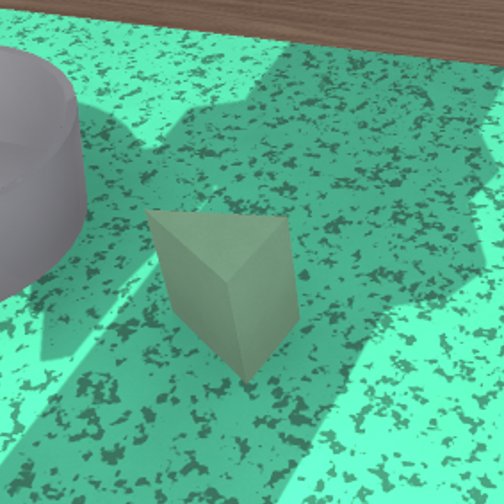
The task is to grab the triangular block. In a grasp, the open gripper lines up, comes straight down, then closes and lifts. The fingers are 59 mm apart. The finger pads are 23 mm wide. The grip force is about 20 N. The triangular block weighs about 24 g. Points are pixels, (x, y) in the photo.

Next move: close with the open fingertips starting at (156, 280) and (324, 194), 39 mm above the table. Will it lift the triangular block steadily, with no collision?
Yes
